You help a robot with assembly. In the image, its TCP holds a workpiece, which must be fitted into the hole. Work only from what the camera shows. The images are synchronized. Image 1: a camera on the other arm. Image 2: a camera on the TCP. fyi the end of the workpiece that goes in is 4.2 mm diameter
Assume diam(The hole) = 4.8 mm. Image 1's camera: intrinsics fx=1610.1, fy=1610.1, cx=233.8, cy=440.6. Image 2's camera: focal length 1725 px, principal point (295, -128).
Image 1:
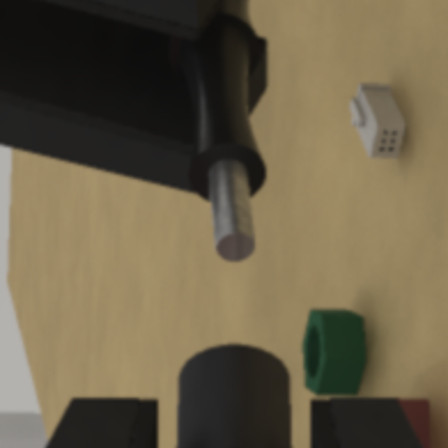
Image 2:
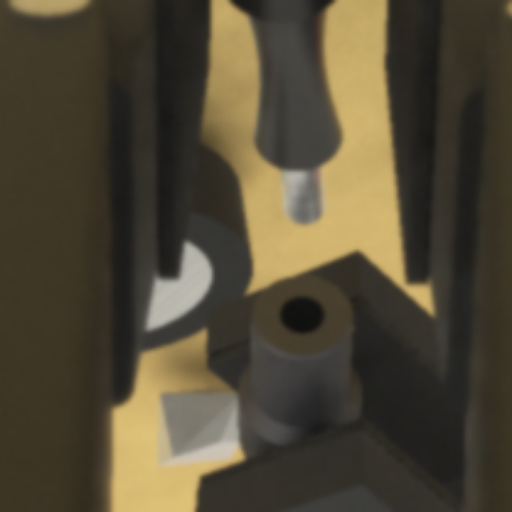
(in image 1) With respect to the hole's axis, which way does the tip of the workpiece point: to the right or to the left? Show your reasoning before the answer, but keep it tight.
Tip at (235, 247)
30 mm back along its center line: (217, 74)
If it were straight, that would be at (235, 59)
The difference has a component of 18.5 px to the left
At about 8.67 px/mm, that's 18.5 / 8.67 = 2.1 mm
Its tail end leans asin(2.1 / 30) = 4° that way, so its tip points to the right
Answer: Right
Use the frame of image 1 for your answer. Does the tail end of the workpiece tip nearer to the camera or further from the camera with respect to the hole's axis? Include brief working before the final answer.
Tip at (235, 247)
30 mm back along its center line: (217, 74)
If it were straight, that would be at (235, 59)
The difference has a component of 14.2 px further from the camera
At about 6.88 px/mm, that's 14.2 / 6.88 = 2.1 mm
Its tail end leans asin(2.1 / 30) = 4° that way, so its tip points nearer to the camera
Answer: Further
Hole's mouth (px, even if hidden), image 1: (234, 377)
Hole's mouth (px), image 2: (302, 314)
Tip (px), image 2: (305, 208)
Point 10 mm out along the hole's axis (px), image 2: (303, 256)
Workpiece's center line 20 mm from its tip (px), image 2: (293, 80)
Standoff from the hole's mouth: 17.6 mm
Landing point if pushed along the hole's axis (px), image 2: (302, 313)
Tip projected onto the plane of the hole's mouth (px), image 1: (235, 377)
